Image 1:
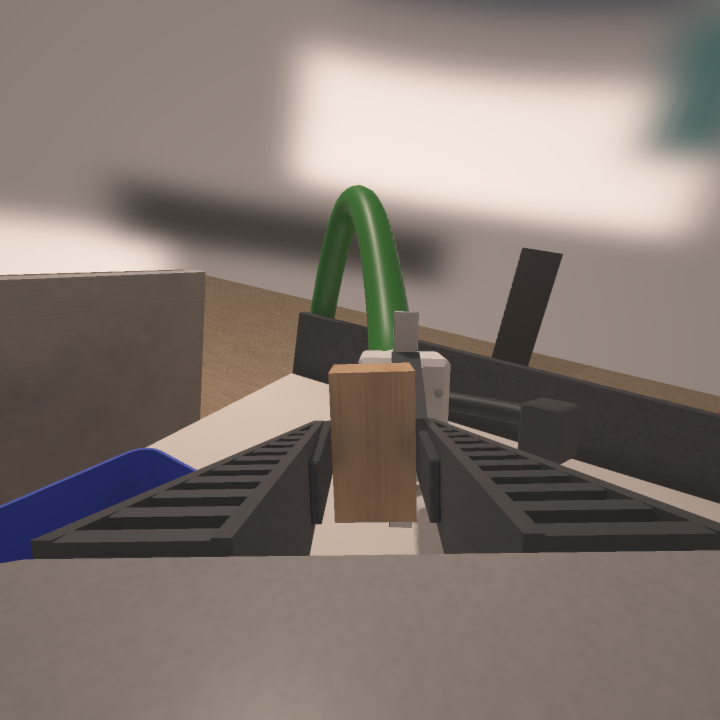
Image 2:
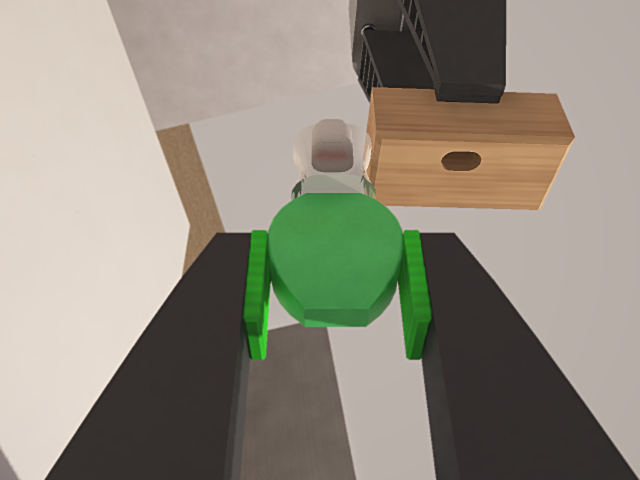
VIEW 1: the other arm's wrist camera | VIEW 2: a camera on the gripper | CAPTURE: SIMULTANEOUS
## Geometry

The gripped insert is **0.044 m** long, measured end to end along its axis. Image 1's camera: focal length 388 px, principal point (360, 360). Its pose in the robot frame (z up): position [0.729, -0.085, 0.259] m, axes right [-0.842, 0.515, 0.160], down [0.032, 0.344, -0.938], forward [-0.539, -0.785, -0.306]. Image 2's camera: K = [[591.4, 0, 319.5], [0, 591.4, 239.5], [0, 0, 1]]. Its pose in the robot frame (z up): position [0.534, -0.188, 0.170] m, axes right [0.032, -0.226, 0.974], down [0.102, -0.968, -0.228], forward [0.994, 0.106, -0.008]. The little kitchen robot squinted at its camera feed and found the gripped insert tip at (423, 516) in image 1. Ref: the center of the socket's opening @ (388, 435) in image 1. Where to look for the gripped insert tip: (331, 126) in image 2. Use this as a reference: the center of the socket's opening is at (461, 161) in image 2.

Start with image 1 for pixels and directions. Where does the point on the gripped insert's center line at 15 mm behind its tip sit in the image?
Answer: (417, 493)

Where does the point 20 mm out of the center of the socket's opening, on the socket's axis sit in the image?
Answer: (385, 417)

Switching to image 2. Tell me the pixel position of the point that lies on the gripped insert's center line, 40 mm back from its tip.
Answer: (335, 296)

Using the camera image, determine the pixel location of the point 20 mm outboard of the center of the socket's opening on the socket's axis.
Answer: (477, 232)

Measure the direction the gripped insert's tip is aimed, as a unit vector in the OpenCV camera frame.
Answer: [0.00, -0.77, 0.64]

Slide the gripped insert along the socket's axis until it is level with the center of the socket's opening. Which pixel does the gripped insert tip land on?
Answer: (331, 115)

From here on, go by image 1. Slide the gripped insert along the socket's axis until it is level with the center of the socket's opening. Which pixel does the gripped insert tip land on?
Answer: (424, 521)

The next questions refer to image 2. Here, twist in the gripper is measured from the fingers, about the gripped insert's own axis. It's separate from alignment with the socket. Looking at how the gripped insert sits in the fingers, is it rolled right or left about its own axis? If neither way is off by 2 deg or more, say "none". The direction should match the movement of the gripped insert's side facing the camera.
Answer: none

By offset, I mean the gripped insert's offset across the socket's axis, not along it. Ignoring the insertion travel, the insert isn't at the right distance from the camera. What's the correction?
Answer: Move it farther from the camera.
